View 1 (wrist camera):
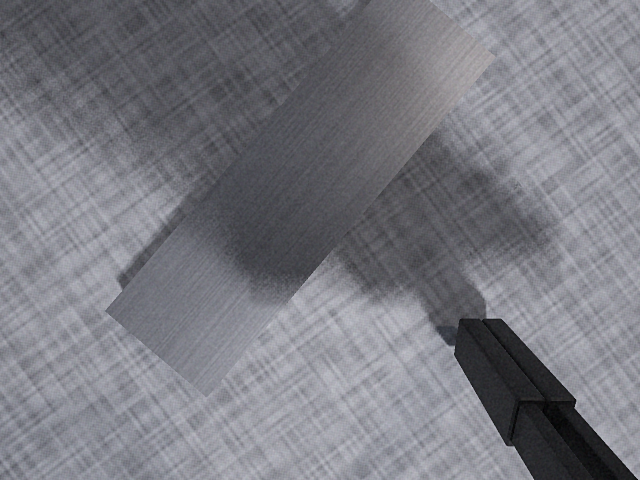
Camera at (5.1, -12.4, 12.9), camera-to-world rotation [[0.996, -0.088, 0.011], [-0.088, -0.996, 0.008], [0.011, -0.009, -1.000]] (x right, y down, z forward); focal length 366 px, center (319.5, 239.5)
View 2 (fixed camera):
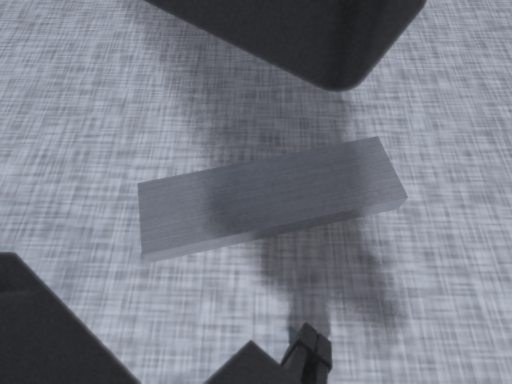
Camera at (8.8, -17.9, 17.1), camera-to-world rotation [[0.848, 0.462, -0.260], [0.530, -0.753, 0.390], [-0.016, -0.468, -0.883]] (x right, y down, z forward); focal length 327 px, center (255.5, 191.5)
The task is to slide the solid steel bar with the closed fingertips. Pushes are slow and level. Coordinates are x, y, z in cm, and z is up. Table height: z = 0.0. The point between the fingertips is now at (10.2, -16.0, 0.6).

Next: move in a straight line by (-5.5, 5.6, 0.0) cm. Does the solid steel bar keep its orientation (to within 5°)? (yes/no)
yes
